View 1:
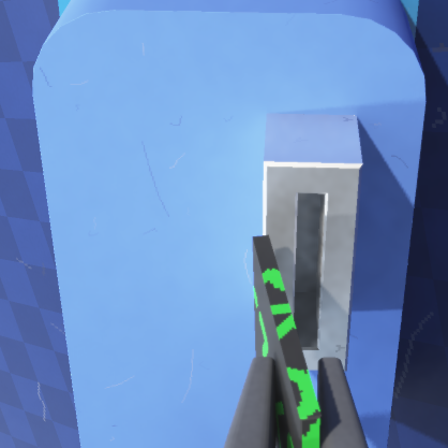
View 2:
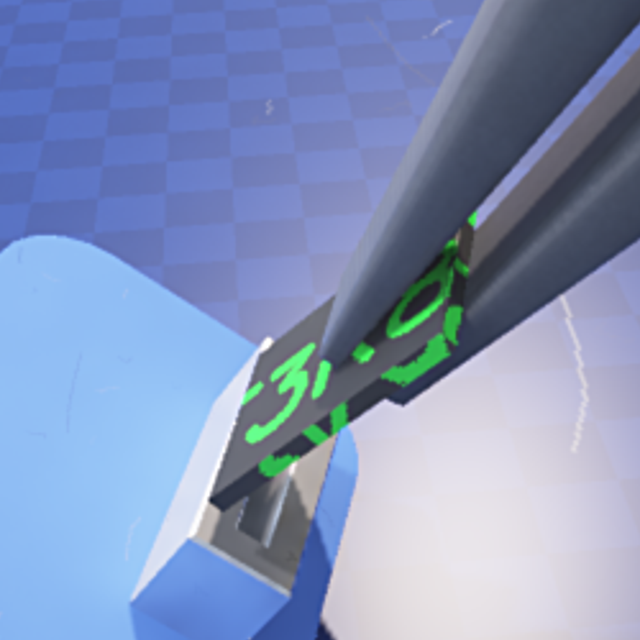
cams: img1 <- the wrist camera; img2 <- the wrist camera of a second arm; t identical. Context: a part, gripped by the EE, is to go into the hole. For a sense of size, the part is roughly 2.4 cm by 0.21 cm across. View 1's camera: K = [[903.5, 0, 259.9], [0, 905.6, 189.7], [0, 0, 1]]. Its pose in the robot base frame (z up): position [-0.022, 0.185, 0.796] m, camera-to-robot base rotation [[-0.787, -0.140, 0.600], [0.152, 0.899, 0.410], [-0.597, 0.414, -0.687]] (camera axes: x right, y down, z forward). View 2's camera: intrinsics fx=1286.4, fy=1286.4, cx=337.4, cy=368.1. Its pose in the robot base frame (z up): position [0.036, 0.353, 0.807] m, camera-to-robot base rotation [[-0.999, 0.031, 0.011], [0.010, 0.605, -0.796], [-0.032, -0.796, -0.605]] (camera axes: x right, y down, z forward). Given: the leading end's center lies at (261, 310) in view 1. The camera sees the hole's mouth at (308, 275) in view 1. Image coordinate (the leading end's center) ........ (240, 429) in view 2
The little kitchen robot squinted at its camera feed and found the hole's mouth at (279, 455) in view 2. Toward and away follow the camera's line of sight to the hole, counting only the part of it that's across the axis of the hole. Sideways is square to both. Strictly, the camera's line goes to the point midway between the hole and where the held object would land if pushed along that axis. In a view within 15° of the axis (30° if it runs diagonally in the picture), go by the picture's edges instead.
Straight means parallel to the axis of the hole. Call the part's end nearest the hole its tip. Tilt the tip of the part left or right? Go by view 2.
Right

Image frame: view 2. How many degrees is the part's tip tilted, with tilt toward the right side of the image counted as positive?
-10°

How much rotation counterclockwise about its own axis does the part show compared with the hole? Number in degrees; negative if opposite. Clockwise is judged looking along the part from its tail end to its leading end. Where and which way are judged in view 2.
1

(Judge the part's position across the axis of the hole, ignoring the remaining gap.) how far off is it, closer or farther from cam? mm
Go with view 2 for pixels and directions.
closer, 4.8 mm

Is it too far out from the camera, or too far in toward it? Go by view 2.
Too far in toward the camera, 4.8 mm.

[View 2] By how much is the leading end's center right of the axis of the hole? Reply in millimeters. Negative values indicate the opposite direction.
-5.0

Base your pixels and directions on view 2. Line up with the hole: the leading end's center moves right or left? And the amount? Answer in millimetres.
Right, 5.0 mm
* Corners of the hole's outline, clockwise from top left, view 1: (297, 194), (325, 195), (317, 348), (292, 348)
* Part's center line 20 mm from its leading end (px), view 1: (288, 419)
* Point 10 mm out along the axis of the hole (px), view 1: (309, 324)
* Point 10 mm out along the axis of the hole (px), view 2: (327, 401)
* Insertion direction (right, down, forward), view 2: [-0.53, 0.60, 0.59]
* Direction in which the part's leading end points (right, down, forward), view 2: [-0.68, 0.50, 0.54]
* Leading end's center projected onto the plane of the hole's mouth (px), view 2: (225, 446)
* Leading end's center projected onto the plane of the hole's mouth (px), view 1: (262, 294)

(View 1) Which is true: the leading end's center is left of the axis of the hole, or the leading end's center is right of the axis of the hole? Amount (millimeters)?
Left, 6.1 mm

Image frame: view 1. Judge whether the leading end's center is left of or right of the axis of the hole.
Left
